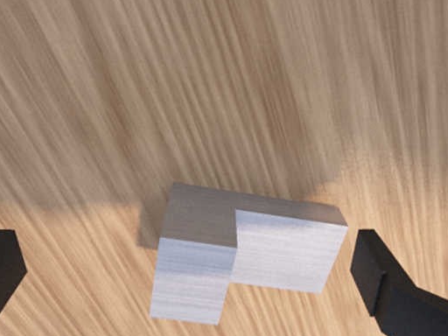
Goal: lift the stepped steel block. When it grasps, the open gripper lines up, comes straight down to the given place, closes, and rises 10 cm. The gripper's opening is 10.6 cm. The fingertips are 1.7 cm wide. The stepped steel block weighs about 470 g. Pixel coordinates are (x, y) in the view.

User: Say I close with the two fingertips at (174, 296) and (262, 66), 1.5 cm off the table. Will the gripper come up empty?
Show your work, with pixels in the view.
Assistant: Way in: clear.
The fingers overlap it by 2.1 cm from their tips.
Width at the pads: 3.9 cm
Once gripped, the pads press on it head-on.
Weight: about 470 g
Center of mass: (230, 247), 1.6 cm horizontally from the middle of where it's gripped
The pads can hold that.
Answer: No
